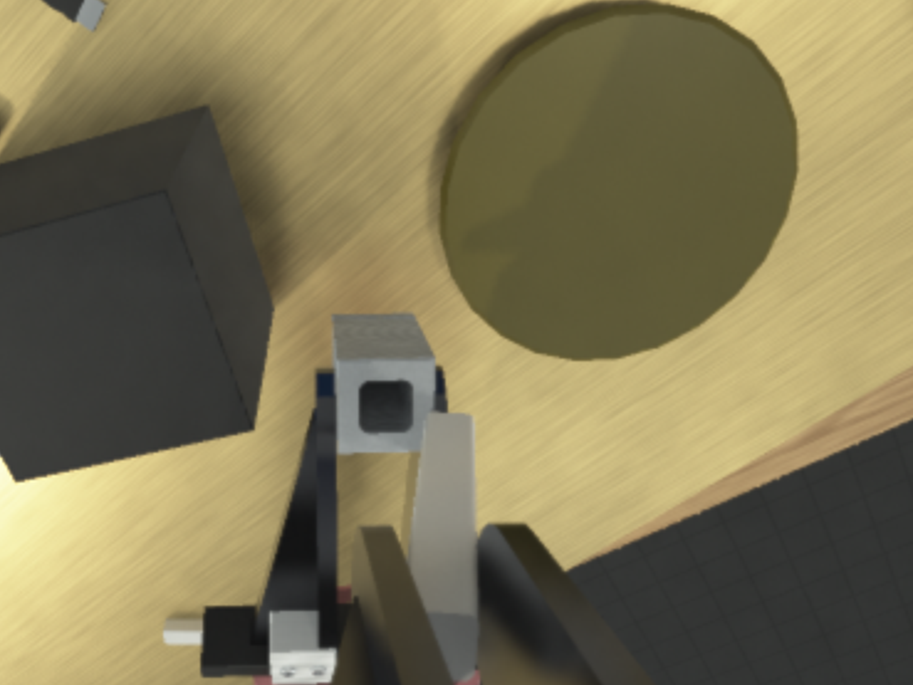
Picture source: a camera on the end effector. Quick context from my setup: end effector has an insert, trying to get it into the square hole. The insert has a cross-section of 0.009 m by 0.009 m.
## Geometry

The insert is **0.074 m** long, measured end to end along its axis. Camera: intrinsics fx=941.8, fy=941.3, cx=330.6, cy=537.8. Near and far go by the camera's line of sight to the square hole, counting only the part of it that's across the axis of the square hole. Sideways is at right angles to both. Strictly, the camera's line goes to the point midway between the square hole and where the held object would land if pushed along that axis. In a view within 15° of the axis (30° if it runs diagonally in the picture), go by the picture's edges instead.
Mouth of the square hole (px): [386, 407]
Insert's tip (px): [448, 436]
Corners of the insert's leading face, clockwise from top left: [425, 411], [475, 414], [471, 460], [422, 457]
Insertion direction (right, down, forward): [-0.02, -0.41, 0.91]
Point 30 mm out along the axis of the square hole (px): [400, 463]
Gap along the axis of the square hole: 1.2 mm
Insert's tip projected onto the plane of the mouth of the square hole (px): [447, 434]
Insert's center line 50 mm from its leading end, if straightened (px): [497, 551]
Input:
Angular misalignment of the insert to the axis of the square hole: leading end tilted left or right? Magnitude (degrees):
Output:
Right, 8.3°
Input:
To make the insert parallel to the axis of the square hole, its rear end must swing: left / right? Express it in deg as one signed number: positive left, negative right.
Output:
-8.3
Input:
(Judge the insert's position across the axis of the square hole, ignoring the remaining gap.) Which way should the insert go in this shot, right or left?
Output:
It should go left.
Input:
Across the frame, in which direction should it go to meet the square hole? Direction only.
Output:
left
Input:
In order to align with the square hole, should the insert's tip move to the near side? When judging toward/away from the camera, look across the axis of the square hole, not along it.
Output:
Yes
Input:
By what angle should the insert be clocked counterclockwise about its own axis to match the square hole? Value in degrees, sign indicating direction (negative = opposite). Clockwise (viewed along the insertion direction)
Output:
+1.5
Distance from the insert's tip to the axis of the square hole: 12.8 mm
